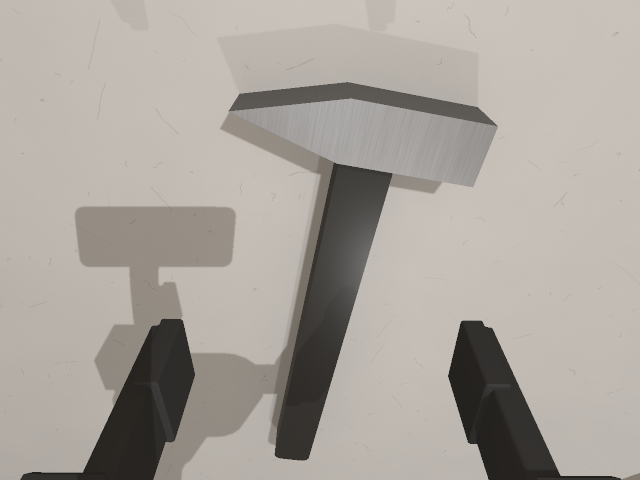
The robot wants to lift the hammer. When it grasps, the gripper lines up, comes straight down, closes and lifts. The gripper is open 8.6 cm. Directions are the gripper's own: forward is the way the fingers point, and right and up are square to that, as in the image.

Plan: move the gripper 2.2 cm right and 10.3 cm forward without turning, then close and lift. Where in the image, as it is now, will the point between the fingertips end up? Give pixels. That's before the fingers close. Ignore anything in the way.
(363, 201)

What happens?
It's held firmly, and lifts cleanly.

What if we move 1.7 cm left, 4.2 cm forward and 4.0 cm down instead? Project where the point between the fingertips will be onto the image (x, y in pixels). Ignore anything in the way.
(284, 341)

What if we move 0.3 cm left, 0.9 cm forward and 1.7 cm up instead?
(312, 289)

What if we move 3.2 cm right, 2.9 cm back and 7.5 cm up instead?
(503, 172)

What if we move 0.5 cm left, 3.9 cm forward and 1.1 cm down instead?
(310, 296)
